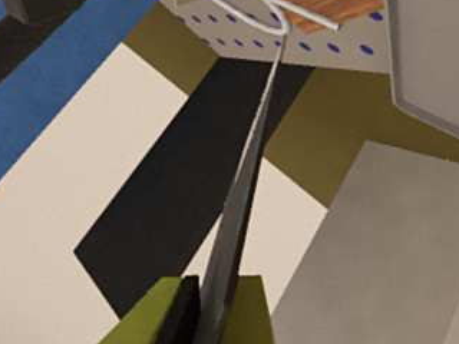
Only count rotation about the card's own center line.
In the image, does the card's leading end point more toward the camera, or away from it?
Away
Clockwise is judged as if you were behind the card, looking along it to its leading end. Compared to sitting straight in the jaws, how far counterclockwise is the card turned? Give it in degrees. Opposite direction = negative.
-21.2
